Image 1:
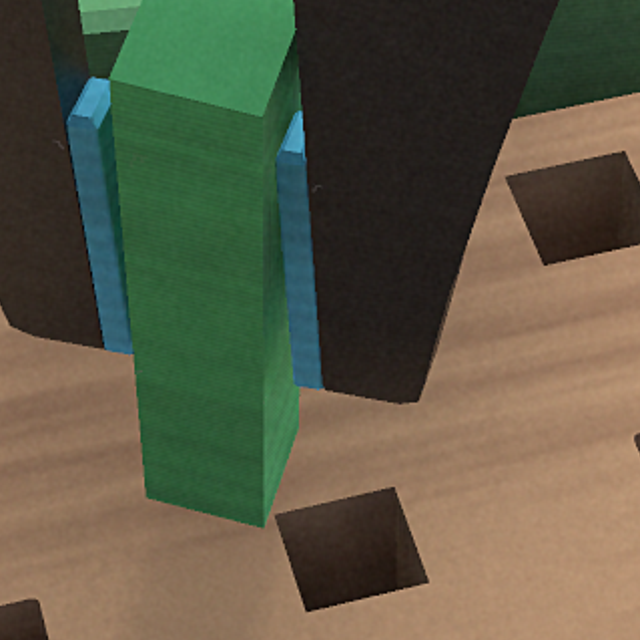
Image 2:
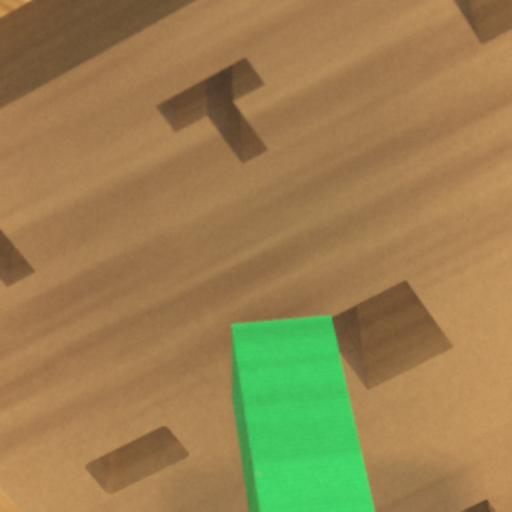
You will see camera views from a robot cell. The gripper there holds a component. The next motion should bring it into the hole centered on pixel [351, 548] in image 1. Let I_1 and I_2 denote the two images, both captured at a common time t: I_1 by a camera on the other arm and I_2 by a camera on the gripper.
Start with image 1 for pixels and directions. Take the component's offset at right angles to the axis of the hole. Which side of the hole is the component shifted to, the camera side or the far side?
The far side, 4.8 mm.
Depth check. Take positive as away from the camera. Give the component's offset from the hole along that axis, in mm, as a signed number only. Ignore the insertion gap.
+4.8
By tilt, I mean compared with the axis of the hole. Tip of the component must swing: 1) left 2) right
2
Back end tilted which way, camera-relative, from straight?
Toward the camera.
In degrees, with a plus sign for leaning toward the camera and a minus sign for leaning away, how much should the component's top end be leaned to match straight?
-7.7°
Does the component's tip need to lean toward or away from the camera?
It needs to lean toward the camera.
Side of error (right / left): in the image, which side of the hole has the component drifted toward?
Left
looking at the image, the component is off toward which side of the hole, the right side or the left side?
the left side
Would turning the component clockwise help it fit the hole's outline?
No.
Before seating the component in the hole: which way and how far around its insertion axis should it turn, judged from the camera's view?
counterclockwise 31.1°
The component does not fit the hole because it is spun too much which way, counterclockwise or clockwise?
clockwise
